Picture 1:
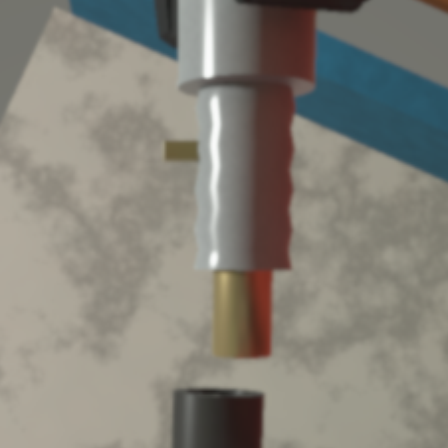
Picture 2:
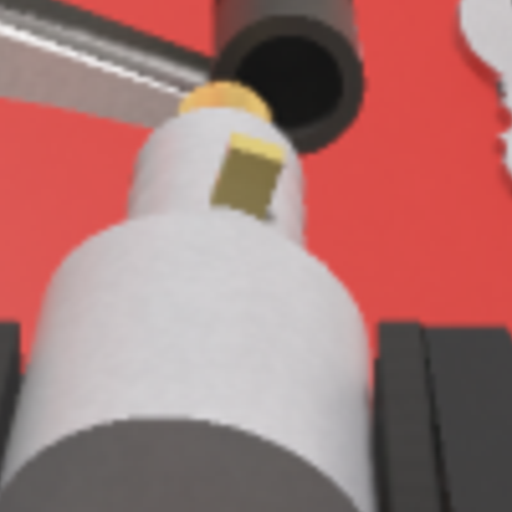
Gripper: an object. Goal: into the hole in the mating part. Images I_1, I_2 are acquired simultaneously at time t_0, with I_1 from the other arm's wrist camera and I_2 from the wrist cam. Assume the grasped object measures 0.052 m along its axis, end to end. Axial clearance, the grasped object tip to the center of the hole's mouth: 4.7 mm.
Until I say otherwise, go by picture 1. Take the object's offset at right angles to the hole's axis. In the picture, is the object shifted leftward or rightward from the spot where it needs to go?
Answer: It's shifted rightward.
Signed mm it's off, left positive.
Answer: -2.6 mm
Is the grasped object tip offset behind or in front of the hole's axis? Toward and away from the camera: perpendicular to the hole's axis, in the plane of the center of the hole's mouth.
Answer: in front
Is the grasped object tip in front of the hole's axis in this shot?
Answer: yes
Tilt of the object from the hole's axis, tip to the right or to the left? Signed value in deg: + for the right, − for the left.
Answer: +1
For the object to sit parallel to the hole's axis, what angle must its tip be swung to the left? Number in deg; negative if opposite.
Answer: +1
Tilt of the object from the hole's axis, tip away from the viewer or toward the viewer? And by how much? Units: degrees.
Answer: 2° away
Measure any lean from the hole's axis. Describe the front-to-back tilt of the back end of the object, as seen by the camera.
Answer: Leaning toward the camera
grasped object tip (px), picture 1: (241, 355)
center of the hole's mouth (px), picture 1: (218, 391)
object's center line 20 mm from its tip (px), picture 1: (244, 182)
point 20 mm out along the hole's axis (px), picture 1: (224, 226)
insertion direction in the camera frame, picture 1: [-0.03, 1.00, 0.08]
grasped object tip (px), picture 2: (222, 127)
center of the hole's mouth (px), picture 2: (288, 86)
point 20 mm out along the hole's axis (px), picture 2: (296, 216)
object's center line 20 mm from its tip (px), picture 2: (211, 257)
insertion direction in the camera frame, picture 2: [-0.04, -0.26, 0.97]
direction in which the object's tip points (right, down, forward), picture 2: [-0.01, -0.22, 0.97]
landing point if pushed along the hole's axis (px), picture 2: (222, 99)
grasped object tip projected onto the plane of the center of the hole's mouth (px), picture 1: (240, 395)
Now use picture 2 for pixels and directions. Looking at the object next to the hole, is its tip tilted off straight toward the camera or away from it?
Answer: Its tip is tilted off away from the camera.
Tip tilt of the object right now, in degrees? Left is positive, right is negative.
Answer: -2°
